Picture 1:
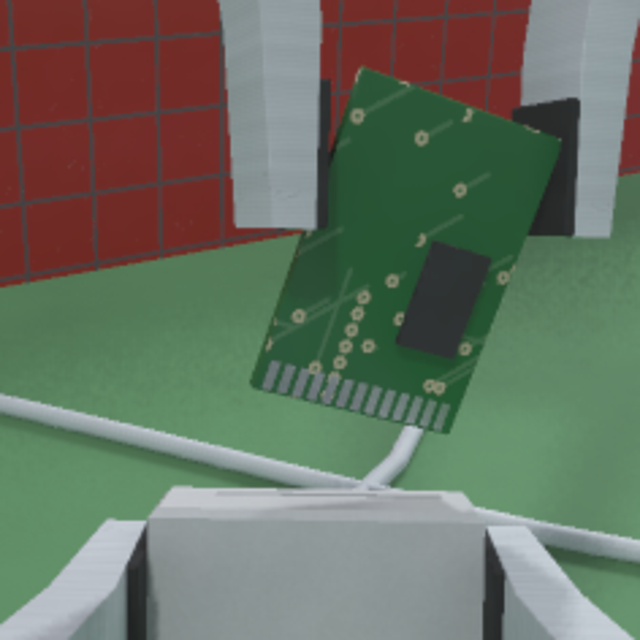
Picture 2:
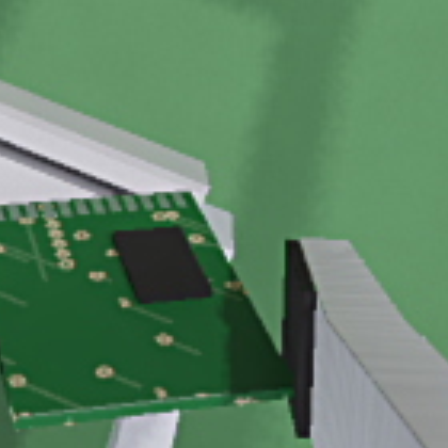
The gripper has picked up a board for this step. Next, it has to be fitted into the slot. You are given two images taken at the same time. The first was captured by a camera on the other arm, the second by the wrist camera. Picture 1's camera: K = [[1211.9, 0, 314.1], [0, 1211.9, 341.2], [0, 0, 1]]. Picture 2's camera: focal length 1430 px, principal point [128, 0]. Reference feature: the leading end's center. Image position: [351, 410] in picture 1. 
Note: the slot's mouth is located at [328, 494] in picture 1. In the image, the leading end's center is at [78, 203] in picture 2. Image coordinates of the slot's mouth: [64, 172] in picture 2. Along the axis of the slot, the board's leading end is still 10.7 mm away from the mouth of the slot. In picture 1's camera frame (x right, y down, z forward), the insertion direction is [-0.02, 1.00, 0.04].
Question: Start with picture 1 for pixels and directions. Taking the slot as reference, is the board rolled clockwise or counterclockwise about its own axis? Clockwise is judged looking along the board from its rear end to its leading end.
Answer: Counterclockwise
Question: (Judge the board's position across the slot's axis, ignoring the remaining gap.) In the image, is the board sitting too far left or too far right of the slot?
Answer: Right
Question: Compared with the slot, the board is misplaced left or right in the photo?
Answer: Right
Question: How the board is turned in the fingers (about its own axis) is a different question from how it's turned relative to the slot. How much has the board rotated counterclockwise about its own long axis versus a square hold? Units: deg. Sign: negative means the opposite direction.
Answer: -1.3
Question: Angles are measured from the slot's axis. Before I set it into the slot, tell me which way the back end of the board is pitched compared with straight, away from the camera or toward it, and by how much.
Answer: Toward the camera by 9.7°
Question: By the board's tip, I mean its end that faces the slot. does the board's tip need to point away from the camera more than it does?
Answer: no
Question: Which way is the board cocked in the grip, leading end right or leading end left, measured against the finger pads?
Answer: Left
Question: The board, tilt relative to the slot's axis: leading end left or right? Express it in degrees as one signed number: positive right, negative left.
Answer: -18.7
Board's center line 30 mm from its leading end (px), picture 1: [436, 182]
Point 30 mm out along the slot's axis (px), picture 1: [332, 255]
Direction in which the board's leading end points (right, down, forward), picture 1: [-0.33, 0.92, 0.21]
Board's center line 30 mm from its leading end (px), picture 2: [135, 348]
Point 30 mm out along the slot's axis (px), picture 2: [49, 233]
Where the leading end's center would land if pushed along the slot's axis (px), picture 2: [81, 183]
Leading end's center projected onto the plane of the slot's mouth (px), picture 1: [350, 495]
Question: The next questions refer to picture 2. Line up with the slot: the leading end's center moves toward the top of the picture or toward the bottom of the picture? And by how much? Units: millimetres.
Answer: Up, 1.4 mm
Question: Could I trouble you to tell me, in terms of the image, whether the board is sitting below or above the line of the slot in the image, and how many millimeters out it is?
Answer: Below, 1.4 mm
